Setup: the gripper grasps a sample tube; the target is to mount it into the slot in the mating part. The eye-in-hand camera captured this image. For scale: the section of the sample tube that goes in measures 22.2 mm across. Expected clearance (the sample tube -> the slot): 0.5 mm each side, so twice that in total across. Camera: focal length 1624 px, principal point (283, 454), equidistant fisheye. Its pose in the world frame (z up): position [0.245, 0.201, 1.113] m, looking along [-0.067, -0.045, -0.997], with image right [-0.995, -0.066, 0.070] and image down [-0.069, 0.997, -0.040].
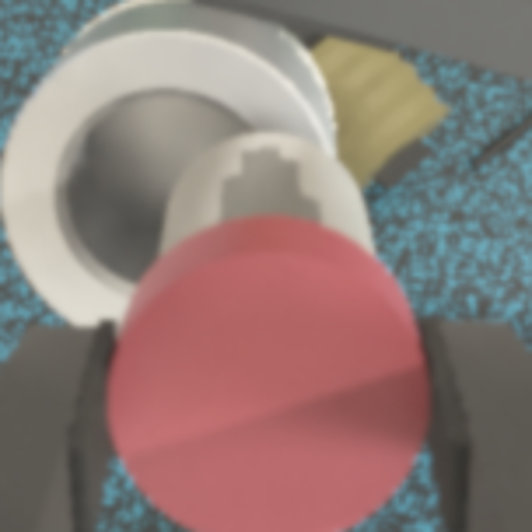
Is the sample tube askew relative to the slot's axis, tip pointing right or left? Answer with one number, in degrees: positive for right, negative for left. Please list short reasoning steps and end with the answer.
Tip at (266, 227)
30 mm back along its center line: (267, 324)
If it were straight, that would be at (257, 324)
The difference has a component of 10.2 px right
At about 10.75 px/mm, that's 10.2 / 10.75 = 0.9 mm
Its back end leans asin(0.9 / 30) = 2° that way, so its tip points left
Answer: -2
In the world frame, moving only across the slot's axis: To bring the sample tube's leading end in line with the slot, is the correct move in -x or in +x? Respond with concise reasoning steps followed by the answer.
Move right ≈ -11.5 mm, along [-0.99, 0.12, -0.01]
Move away from the camera ≈ 0.1 mm, along [0.11, 0.87, -0.47]
x: -11.5 × -0.99 + 0.1 × 0.11 = 11.4 mm
Answer: +x
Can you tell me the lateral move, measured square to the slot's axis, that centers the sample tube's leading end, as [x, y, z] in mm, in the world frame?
[11.5, -1.3, 0.1]
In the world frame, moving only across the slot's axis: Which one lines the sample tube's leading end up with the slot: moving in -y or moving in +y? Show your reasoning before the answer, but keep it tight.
Move right ≈ -11.5 mm, along [-0.99, 0.12, -0.01]
Move away from the camera ≈ 0.1 mm, along [0.11, 0.87, -0.47]
y: -11.5 × 0.12 + 0.1 × 0.87 = -1.3 mm
Answer: -y
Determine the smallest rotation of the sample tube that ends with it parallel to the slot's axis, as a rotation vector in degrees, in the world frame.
[0, 2, -1]
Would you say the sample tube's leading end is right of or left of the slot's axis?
Right
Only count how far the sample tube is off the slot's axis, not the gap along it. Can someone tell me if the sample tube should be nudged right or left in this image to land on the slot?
It should be nudged left.
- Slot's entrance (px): (166, 198)
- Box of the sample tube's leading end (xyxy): [176, 140, 356, 311]
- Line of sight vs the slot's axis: 17°
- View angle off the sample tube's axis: 17°
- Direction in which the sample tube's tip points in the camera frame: [-0.01, -0.43, 0.90]
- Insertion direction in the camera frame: [0.02, -0.43, 0.90]
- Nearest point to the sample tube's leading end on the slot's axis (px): (163, 208)
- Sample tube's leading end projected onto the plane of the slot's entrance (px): (267, 217)
